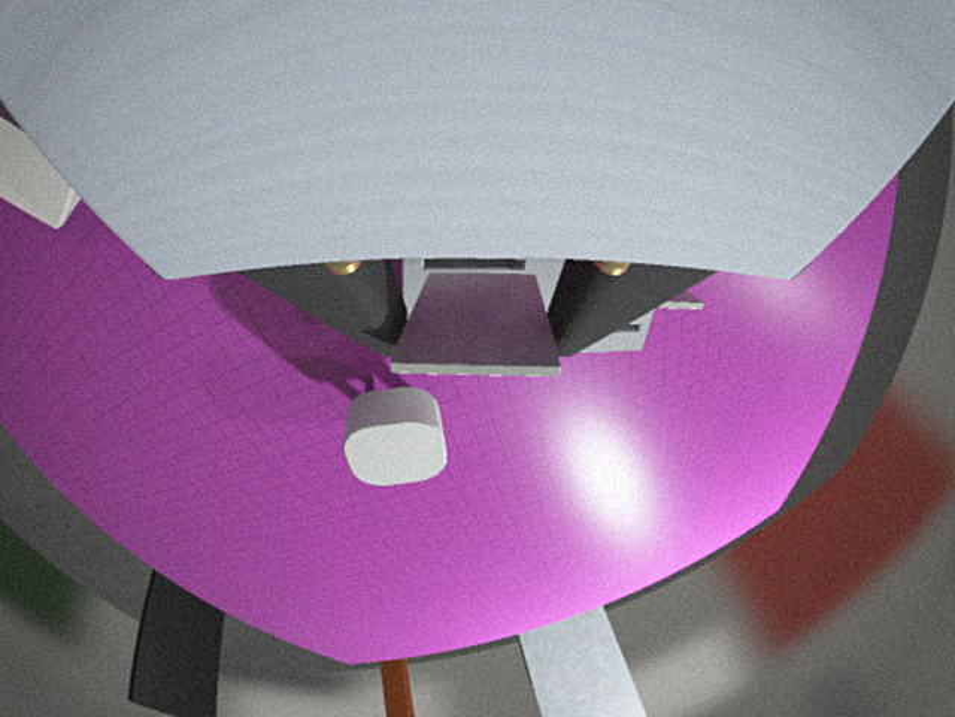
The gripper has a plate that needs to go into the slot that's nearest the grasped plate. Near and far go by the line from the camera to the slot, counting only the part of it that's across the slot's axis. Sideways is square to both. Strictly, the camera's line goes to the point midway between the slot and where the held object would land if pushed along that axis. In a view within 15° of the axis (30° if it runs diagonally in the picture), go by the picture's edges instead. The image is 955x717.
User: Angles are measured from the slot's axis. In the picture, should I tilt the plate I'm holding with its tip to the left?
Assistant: Yes

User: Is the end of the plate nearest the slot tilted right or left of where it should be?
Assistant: right

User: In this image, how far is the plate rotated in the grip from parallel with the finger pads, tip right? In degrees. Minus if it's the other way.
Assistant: 2

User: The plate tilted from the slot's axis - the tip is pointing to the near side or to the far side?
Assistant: far side

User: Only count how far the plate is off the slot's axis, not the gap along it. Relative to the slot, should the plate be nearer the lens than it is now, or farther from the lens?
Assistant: Nearer

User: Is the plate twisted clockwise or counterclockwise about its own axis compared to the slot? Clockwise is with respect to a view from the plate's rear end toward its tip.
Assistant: counterclockwise

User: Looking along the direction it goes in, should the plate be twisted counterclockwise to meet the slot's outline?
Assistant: No.

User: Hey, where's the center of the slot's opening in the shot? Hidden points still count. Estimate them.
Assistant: (475, 263)

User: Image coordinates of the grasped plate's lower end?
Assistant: (482, 276)

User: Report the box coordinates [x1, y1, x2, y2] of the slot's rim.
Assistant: [423, 258, 524, 268]

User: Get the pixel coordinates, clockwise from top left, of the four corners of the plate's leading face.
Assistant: (429, 272), (535, 274), (534, 281), (429, 279)

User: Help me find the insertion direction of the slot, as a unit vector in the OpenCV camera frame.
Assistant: [-0.19, -0.55, 0.81]

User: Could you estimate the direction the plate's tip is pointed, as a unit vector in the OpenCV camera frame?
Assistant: [0.04, -0.54, 0.84]

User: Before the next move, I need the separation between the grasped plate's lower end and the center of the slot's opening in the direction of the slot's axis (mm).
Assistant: 10.3

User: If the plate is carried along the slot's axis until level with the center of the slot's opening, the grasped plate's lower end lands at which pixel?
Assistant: (476, 266)

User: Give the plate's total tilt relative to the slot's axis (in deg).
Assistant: 13
